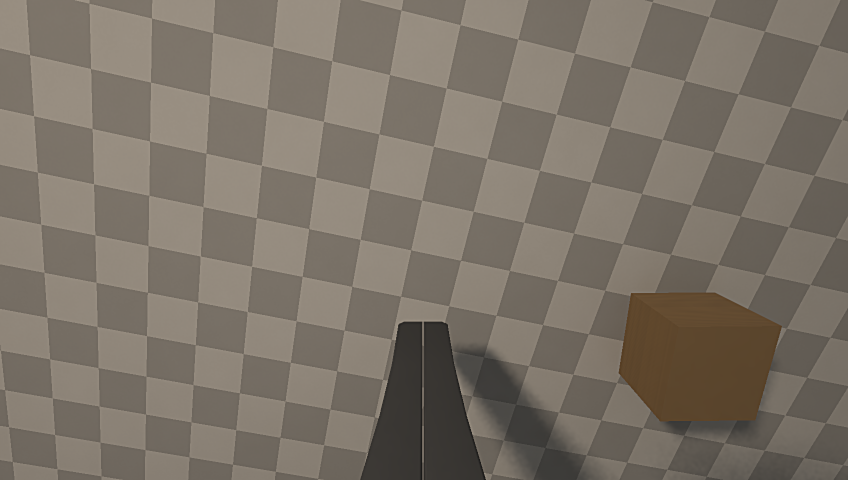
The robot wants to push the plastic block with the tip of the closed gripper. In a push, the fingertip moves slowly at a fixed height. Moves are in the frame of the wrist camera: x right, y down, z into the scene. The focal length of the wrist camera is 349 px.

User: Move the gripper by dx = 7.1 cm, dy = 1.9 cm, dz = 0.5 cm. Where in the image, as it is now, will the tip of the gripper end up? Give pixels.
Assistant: [664, 387]

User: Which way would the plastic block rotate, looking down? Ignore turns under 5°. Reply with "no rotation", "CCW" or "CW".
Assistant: CCW
